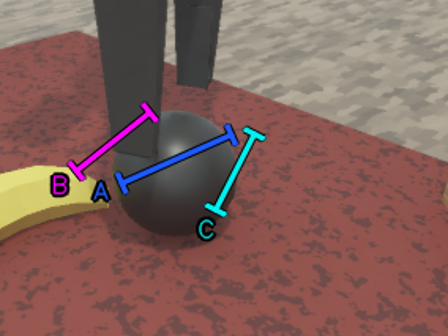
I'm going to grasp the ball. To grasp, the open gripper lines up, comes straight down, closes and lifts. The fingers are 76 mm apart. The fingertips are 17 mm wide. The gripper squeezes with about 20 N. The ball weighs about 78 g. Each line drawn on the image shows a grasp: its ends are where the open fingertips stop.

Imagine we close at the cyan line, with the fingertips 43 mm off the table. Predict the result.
A finger catches its edge, and pushes it aside.
